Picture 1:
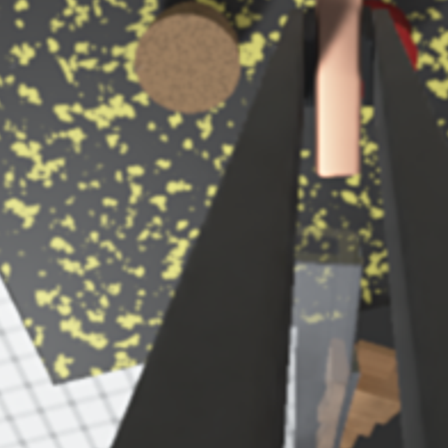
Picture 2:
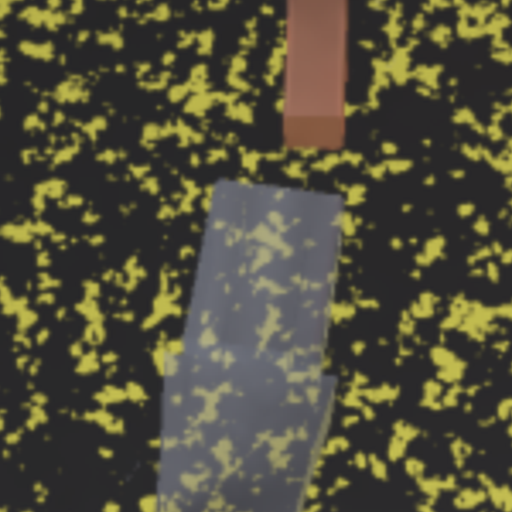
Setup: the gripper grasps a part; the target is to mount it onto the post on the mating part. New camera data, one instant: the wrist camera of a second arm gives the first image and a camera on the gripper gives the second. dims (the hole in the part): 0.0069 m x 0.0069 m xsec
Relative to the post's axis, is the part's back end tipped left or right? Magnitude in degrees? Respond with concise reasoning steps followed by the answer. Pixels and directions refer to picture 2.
Leading end at [277, 229]
30 mm back along its center line: [234, 469]
If it were straight, that would be at [266, 497]
The difference has a component of 31.7 px left
At about 9.95 px/mm, that's 31.7 / 9.95 = 3.2 mm
Its back end leans asin(3.2 / 30) = 6° that way, so its leading end points right
=> Left, 6 degrees
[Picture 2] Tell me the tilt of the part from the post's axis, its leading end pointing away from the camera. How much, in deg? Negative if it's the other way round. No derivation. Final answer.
+12
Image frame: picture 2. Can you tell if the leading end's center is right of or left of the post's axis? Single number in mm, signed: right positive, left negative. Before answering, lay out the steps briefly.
Leading end at [277, 229], post at [313, 132]
Gap along the axis ≈ 13.1 mm
Pushed straight on, it lands at [282, 118]
Its miss has a component of 32.0 px left
Scale that way ≈ 9.19 px/mm
Offset = 32.0 / 9.19 = 3.5 mm
=> -3.5
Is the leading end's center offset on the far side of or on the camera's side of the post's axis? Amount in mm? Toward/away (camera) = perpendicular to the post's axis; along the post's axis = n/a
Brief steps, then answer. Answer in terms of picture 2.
Picture 2: leading end at [277, 229], post at [313, 132]
Picture 1: leading end at [317, 244], post at [338, 164]
Let g be the gap along the axis, d the offset away from picture 2's camera, and s the offset to the right in picture 2
s ≈ -3.5 mm
In picture 2 it looks 9.8 mm out along the axis: 0.85 g + 0.52 d + 0.01 s = 9.8
In picture 1 it looks 12.7 mm out along the axis: 0.85 g - 0.52 d - 0.03 s = 12.7
Solving: g = 13.2 mm, d = -2.7 mm
=> Camera's side, 2.7 mm
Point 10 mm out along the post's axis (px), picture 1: [338, 217]
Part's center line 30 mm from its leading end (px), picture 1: [300, 409]
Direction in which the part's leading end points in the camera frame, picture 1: [0.10, -0.95, -0.30]
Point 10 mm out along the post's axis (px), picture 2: [310, 216]
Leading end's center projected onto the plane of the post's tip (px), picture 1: [316, 173]
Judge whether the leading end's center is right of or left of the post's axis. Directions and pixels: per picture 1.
Left
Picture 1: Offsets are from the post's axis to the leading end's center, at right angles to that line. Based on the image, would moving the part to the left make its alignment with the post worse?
Yes
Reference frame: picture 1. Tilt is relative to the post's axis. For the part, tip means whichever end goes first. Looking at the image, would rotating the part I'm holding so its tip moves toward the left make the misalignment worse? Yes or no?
No
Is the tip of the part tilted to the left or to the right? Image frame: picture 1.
The tip is tilted to the right.
